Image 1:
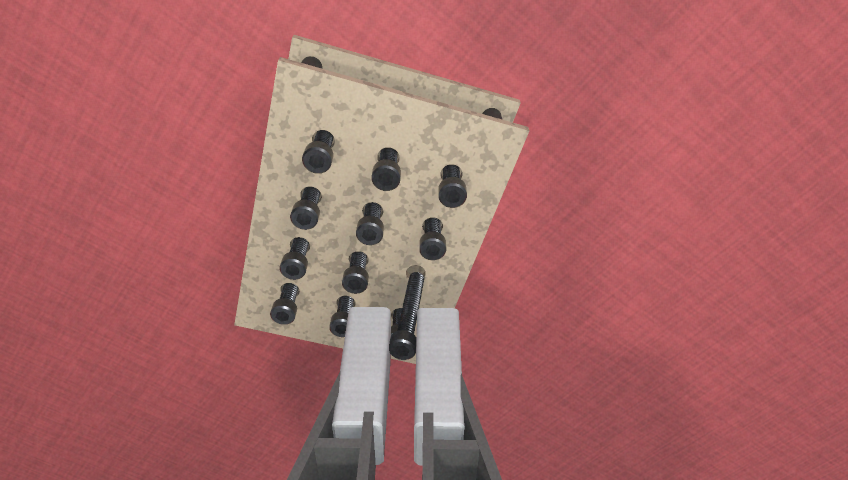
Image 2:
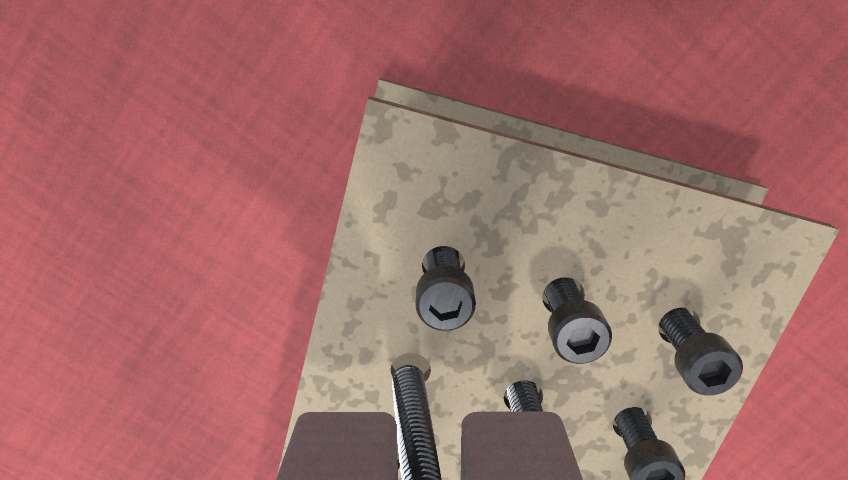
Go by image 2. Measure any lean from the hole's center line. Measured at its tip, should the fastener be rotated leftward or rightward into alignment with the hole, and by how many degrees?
Rightward, 6°

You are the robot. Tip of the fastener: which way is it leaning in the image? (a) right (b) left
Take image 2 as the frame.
b

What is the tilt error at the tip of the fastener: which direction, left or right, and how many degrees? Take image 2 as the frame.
Left, 6°
